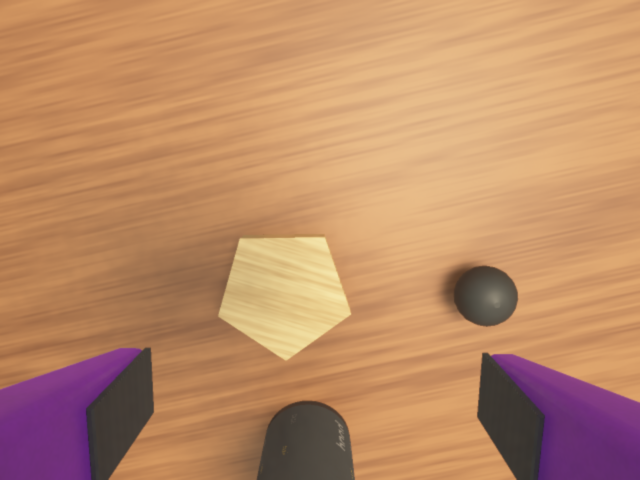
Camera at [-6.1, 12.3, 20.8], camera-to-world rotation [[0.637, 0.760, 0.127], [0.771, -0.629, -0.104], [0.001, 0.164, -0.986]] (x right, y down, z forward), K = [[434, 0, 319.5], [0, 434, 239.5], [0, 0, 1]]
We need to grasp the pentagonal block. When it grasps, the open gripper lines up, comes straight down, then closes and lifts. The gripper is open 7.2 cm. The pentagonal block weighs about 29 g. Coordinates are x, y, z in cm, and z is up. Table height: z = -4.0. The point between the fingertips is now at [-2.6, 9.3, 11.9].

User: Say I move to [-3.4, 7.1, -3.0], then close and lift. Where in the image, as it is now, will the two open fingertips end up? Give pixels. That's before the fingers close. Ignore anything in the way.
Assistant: [215, 263] and [343, 265]

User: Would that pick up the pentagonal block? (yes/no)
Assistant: yes

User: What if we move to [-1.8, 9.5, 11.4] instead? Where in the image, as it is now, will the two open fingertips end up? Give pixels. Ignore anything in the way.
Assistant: [190, 385] and [498, 390]

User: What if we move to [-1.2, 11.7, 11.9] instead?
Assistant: [277, 356] and [606, 361]

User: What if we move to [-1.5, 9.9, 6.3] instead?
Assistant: [247, 315] and [454, 319]
